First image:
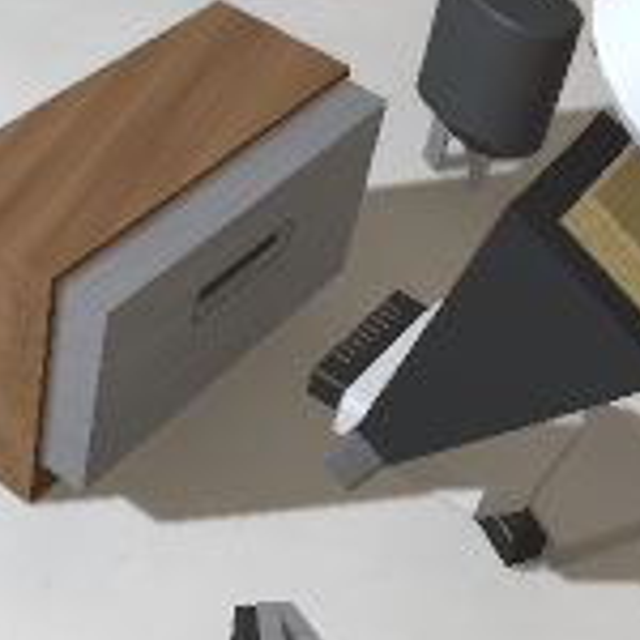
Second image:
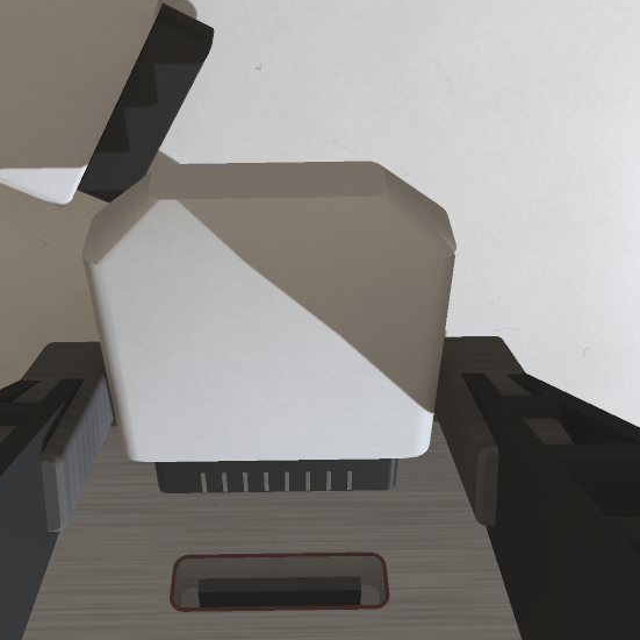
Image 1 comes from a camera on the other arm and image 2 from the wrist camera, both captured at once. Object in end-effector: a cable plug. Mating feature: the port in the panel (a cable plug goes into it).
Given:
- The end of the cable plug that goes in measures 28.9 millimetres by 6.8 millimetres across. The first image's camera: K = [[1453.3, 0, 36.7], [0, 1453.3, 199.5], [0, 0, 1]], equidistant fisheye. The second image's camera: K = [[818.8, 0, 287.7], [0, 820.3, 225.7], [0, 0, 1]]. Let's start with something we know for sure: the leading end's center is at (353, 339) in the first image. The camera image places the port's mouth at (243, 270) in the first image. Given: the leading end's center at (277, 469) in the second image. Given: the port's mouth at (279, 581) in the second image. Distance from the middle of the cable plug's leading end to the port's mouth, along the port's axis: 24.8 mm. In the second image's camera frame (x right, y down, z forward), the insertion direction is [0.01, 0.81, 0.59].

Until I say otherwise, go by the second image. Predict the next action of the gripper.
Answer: It's lined up and straight, so push it straight in.
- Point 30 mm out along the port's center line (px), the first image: (377, 353)
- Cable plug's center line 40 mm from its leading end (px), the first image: (542, 456)
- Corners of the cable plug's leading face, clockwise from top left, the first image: (312, 367), (399, 286), (391, 312), (304, 394)
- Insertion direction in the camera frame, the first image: [-0.74, -0.47, 0.49]
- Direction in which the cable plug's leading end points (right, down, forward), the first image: [-0.74, -0.47, 0.49]
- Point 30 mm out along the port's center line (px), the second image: (275, 442)
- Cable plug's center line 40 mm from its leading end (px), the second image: (268, 203)
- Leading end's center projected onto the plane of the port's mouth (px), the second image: (280, 580)
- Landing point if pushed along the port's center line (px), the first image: (243, 270)
